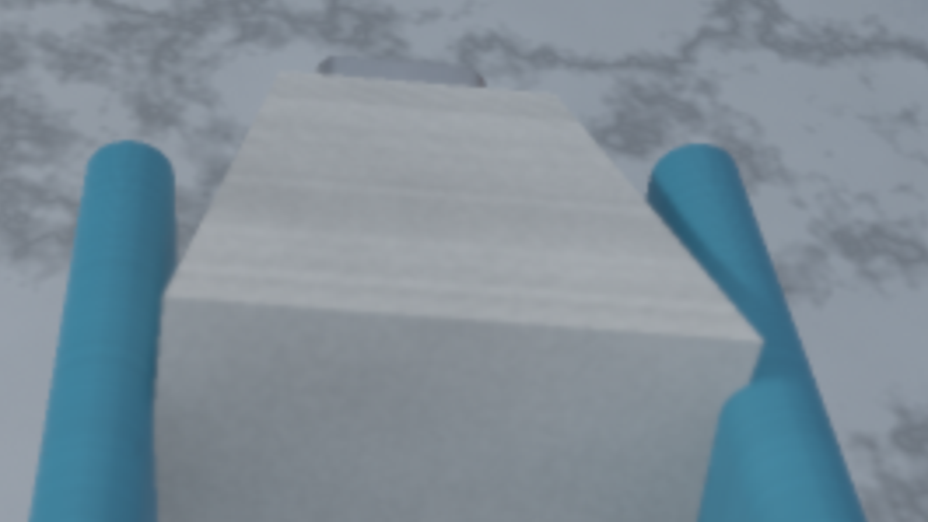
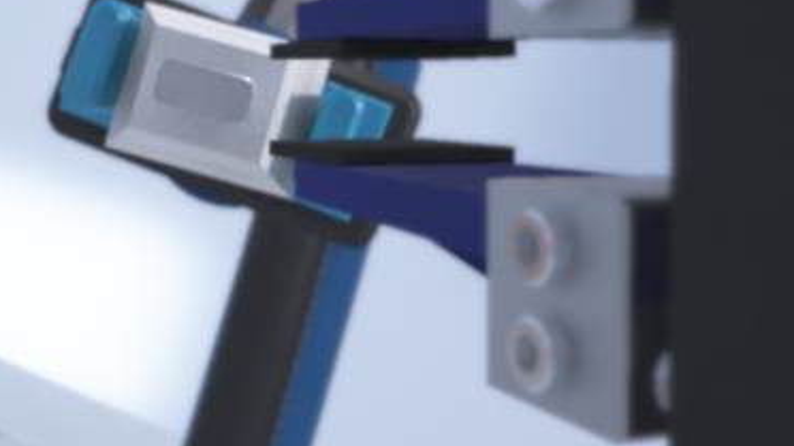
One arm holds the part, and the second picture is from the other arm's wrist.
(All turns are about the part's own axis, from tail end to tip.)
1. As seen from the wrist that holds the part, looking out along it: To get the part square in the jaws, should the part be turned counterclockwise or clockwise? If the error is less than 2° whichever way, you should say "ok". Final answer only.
counterclockwise
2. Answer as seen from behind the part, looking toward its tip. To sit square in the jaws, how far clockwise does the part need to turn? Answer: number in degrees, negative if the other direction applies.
-5
